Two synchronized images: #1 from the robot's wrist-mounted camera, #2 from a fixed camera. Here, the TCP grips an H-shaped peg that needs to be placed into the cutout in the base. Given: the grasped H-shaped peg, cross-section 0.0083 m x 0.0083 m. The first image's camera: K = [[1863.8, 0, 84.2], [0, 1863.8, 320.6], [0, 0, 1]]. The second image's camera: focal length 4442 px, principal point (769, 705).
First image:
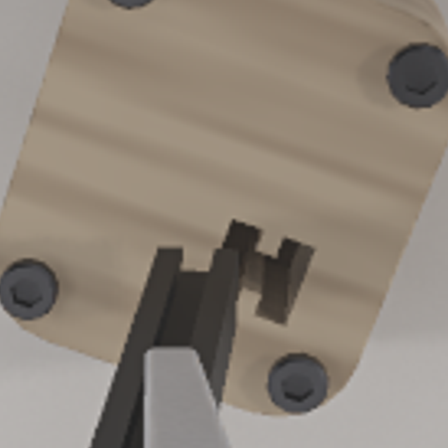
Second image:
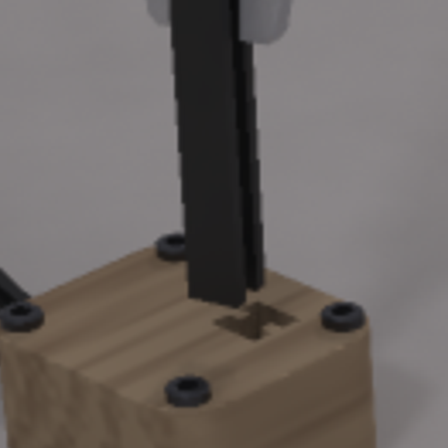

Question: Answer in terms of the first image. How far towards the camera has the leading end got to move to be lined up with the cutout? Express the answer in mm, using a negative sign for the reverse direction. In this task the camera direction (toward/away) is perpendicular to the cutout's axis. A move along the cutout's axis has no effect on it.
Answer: -0.1
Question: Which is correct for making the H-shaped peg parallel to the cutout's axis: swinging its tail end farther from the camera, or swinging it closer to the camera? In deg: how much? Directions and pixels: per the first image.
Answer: closer, 2°
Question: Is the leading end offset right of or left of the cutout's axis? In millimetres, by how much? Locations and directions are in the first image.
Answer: left, 6.1 mm
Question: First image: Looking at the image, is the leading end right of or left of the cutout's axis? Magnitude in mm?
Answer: left, 6.1 mm
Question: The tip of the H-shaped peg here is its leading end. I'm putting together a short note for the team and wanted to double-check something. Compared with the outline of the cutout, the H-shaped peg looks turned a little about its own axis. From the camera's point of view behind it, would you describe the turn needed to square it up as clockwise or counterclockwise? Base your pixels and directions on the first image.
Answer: Clockwise
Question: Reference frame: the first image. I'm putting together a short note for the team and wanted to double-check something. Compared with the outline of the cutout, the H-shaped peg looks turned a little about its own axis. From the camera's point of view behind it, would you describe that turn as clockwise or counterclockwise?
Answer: Counterclockwise
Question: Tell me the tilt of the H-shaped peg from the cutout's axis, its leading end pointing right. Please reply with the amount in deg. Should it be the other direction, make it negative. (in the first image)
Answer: 1
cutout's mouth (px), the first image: (258, 272)
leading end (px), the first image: (198, 284)
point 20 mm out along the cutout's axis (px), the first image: (251, 336)
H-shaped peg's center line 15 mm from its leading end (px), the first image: (183, 338)
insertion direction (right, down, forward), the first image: [0.13, -0.33, 0.93]
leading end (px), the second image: (227, 292)
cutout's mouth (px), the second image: (255, 321)
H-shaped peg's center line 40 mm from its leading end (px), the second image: (212, 44)
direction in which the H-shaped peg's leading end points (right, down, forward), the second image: [-0.02, 0.83, 0.56]
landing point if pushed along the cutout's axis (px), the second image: (230, 337)
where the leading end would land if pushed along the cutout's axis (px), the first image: (202, 263)
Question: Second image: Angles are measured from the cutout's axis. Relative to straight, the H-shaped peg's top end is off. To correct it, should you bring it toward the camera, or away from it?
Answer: away
